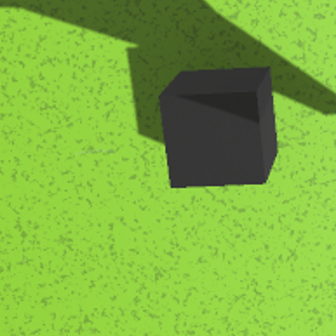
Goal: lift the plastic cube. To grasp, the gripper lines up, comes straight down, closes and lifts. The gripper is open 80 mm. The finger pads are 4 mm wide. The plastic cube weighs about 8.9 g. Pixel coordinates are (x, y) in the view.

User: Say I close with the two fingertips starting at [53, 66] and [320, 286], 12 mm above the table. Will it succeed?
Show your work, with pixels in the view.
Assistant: Way in: clear.
The fingers overlap it by 9 mm from their tips.
They only catch its edge, so the first finger pushes it aside.
Answer: No.
